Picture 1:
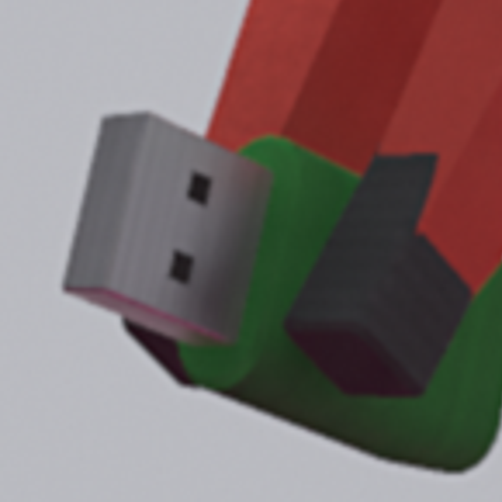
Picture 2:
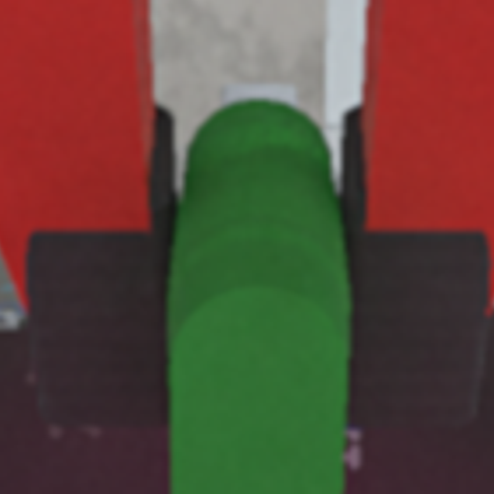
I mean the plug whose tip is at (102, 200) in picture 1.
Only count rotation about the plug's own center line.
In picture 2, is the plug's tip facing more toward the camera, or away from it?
Away

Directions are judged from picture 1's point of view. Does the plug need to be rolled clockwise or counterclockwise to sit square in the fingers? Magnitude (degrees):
Clockwise, 1 degree
